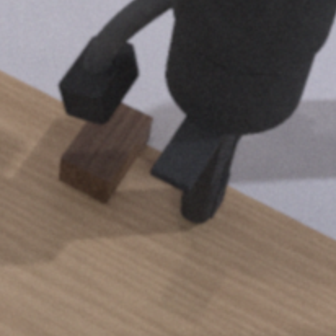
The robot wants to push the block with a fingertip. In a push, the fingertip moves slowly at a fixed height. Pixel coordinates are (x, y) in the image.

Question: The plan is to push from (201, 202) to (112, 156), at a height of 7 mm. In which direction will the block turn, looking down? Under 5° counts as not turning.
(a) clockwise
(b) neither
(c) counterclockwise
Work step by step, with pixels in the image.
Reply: In the image, it goes mostly left.
The center of mass is at (105, 148). Projected to the push's height, it's at (105, 153).
The push's line passes through the center of mass.
Pushing left, through the center of mass, slides it with almost no turn.
Answer: b
